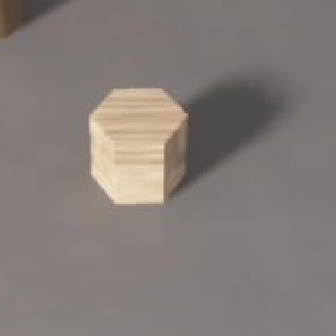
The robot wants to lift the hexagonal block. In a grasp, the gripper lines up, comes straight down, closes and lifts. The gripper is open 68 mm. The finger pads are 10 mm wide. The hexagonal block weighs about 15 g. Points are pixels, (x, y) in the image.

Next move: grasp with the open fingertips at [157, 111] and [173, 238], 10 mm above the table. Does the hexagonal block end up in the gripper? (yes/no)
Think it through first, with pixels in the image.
Way in: clear.
The fingers overlap it by 20 mm from their tips.
Width at the pads: 30 mm
Once gripped, the pads press on it head-on.
Weight: about 15 g
Center of mass: [138, 145], 9 mm horizontally from the middle of where it's gripped
The pads can hold that.
Answer: yes
